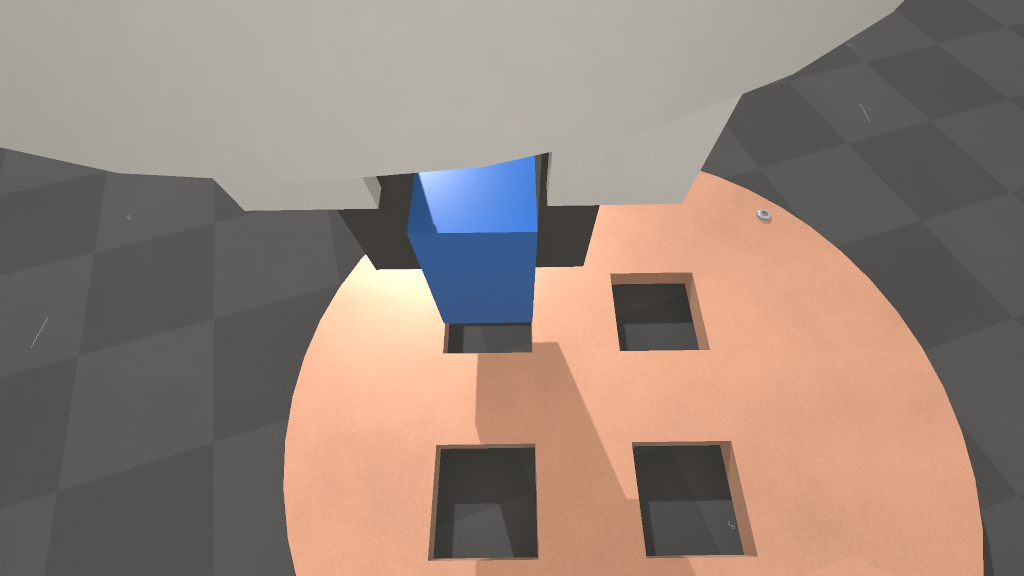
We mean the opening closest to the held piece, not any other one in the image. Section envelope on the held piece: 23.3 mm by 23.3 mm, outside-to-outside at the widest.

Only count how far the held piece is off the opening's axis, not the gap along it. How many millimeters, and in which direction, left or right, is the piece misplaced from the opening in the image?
1.3 mm, right
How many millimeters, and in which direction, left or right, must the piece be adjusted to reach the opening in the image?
1.3 mm, left
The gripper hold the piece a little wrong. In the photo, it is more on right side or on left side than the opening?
Right side
